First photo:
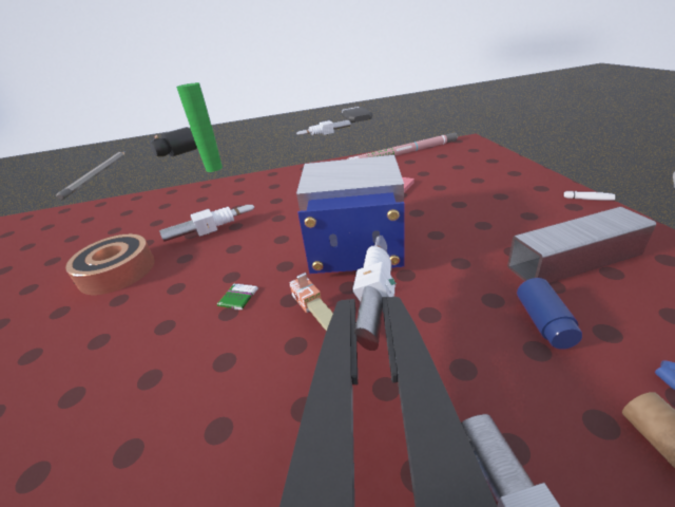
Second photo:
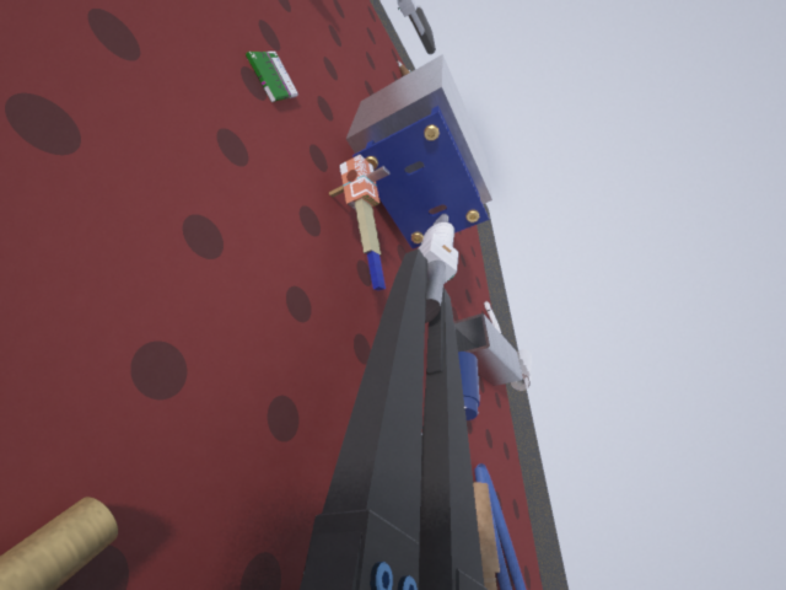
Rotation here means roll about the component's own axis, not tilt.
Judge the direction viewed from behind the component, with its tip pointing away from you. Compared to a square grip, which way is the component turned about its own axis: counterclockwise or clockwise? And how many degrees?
counterclockwise, 24°
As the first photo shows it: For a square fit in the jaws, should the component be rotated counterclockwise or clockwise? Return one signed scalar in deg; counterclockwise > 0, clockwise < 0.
-24
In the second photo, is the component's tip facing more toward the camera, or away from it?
away
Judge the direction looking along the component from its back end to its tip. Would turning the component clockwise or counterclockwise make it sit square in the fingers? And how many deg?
clockwise, 24°
